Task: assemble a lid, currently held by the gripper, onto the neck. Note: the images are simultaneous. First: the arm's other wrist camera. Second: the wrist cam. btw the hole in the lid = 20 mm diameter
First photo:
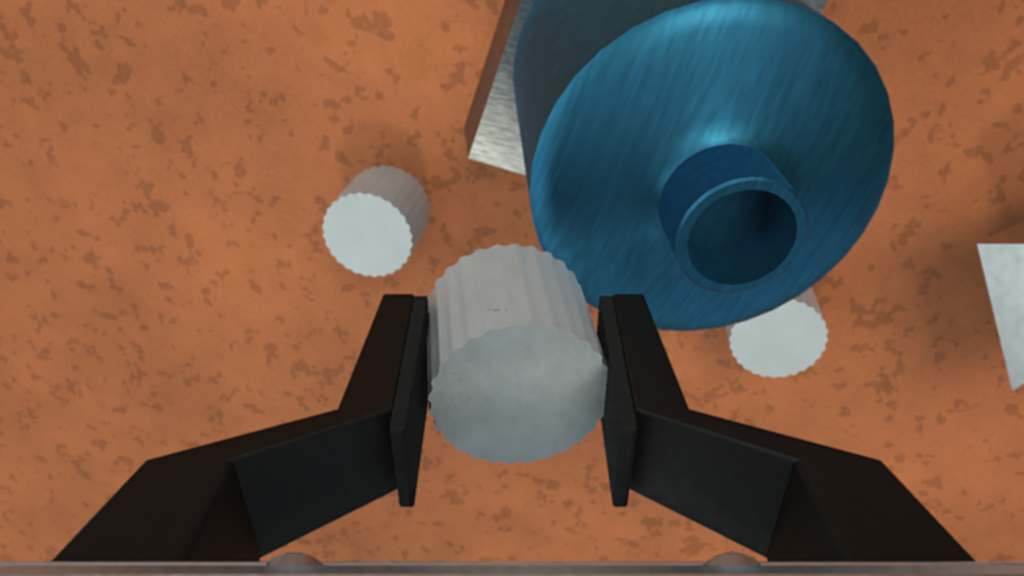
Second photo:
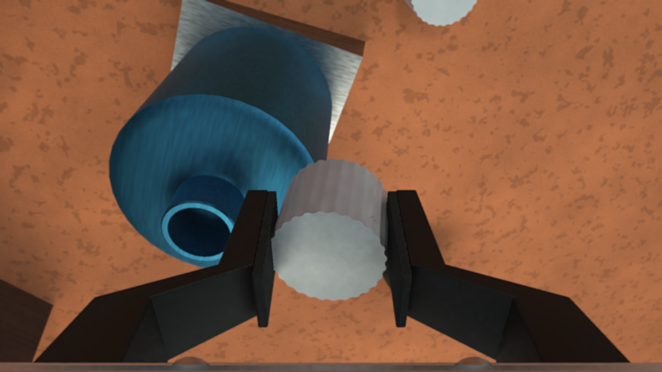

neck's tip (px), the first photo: (742, 239)
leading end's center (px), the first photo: (505, 312)
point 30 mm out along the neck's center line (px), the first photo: (820, 370)
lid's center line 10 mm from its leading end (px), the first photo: (512, 353)
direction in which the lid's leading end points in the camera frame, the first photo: [-0.11, -0.55, 0.83]
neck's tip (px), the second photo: (199, 233)
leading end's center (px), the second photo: (336, 202)
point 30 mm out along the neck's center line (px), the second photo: (159, 327)
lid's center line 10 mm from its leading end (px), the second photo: (332, 229)
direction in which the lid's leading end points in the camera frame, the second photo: [0.11, -0.56, 0.82]
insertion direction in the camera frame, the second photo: [0.05, -0.56, 0.83]
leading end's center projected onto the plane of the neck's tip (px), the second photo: (337, 200)
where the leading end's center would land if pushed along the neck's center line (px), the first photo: (505, 309)
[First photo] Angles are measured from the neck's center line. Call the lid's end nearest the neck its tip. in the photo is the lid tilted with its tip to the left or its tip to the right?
left
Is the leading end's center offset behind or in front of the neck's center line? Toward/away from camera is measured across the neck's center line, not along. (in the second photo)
in front
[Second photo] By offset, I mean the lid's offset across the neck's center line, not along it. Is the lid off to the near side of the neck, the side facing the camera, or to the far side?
near
